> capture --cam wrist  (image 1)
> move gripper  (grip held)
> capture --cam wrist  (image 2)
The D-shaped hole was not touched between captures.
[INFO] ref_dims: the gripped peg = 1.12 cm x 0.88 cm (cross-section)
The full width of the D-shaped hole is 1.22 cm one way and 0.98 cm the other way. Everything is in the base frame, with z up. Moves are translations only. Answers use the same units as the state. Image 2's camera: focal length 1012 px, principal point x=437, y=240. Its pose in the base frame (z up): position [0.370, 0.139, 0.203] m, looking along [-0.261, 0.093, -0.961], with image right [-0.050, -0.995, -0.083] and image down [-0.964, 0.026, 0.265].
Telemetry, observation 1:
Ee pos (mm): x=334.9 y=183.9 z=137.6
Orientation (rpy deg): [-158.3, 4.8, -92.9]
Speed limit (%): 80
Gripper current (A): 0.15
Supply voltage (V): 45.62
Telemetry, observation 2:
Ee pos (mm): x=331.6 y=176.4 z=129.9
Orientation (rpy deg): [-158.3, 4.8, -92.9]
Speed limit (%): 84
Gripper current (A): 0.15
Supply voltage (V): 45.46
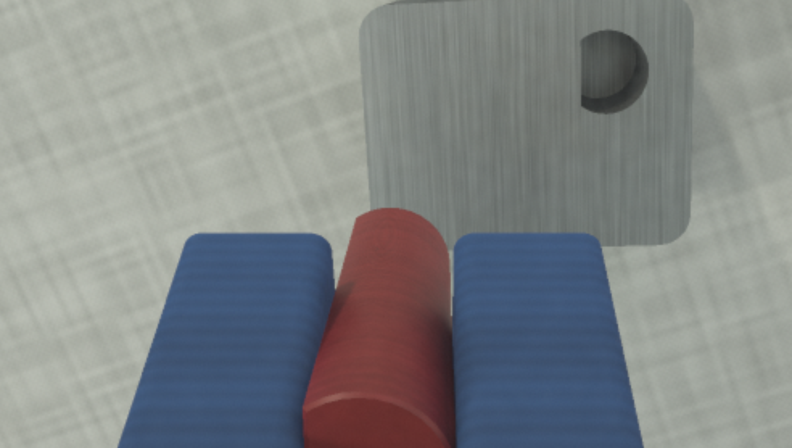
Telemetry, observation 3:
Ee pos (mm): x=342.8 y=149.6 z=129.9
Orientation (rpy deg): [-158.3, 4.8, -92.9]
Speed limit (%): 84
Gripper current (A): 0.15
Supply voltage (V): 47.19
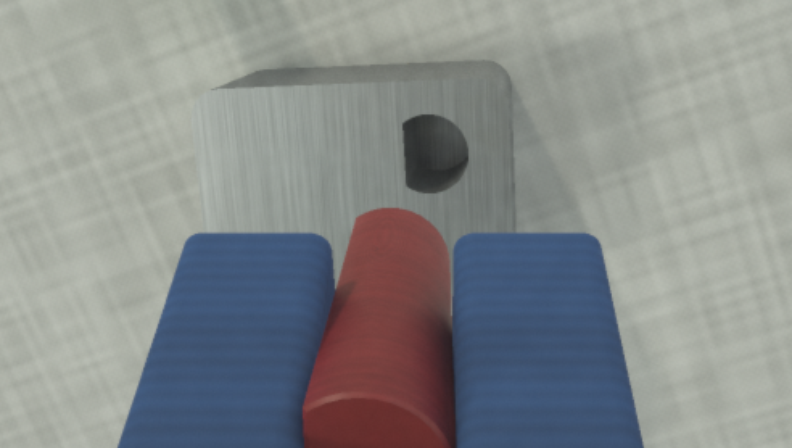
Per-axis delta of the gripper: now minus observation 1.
x=7.9 y=-34.3 z=-7.7

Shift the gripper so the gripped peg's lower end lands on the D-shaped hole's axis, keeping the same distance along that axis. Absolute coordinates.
x=342.2 y=151.6 z=129.9
